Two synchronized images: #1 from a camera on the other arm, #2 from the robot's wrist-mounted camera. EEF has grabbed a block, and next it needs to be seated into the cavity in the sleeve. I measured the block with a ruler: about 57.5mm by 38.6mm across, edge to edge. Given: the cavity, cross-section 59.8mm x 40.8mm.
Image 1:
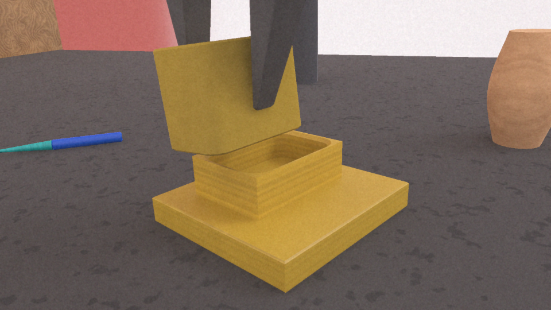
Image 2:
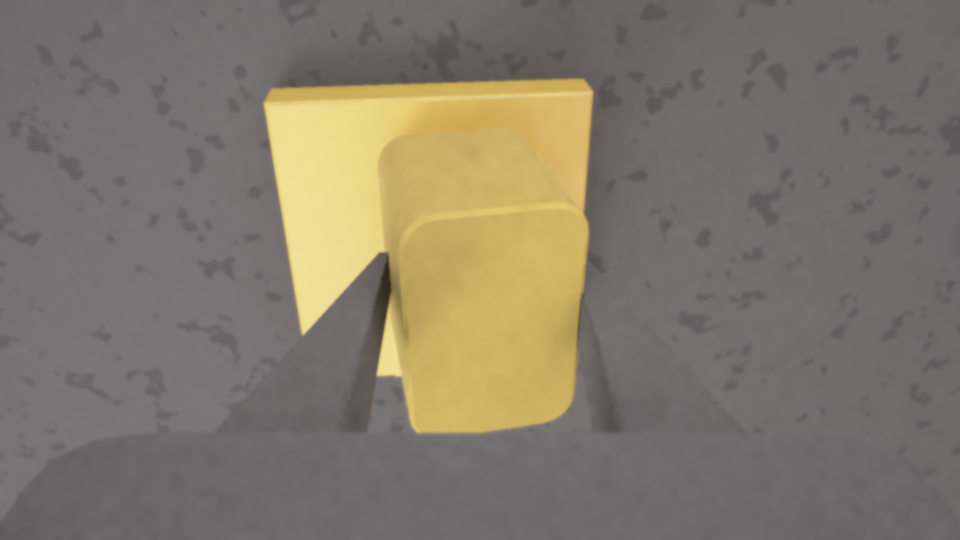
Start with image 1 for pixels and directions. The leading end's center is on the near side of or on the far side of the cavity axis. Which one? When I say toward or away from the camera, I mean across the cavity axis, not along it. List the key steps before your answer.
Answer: Image 1: leading end at (238, 137), cavity at (269, 148)
Image 2: leading end at (456, 233), cavity at (467, 285)
Let g be the gap along the axis, d the offset away from image 1's camera, and s the offset to the right in image 1
s ≈ -15.2 mm
In image 1 it looks 5.8 mm out along the axis: 0.95 g + 0.32 d + 0.01 s = 5.8
In image 2 it looks -1.0 mm across the axis (right is positive): 0.65 d - 0.76 s = -1.0
Solving: g = 12.8 mm, d = -19.3 mm
Answer: Near side
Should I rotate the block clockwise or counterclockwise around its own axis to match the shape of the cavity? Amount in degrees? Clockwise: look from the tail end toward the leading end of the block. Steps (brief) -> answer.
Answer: Across its leading end, its midline runs from (191, 153) to (278, 124)
Matched to the cavity, that would run from (191, 153) to (277, 124)
So it's rolled about 0°
Answer: 0 degrees
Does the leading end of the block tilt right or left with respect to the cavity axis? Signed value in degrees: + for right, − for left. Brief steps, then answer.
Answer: Leading end at (238, 137)
30 mm back along its center line: (229, 74)
If it were straight, that would be at (234, 74)
The difference has a component of 5.6 px left
At about 2.18 px/mm, that's 5.6 / 2.18 = 2.6 mm
Its tail end leans asin(2.6 / 30) = 5° that way, so its leading end points right
Answer: 5
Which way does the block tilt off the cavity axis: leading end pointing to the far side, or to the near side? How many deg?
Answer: 5 degrees to the near side
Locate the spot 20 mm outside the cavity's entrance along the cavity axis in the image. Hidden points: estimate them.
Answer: (267, 111)
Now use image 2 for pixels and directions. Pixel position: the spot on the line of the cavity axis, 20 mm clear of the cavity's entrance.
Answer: (473, 323)
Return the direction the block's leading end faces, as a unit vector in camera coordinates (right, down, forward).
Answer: [-0.21, -0.50, 0.84]
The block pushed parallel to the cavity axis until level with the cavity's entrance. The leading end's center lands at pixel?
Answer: (453, 212)
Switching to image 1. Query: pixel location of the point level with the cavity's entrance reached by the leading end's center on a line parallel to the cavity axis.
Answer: (240, 162)
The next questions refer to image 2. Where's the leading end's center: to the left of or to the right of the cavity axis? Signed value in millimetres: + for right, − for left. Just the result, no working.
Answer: -1.2
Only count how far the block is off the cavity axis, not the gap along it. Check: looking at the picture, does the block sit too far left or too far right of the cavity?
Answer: Too far left
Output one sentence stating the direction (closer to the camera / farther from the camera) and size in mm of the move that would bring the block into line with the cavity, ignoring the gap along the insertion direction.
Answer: Move it 24.7 mm farther from the camera.
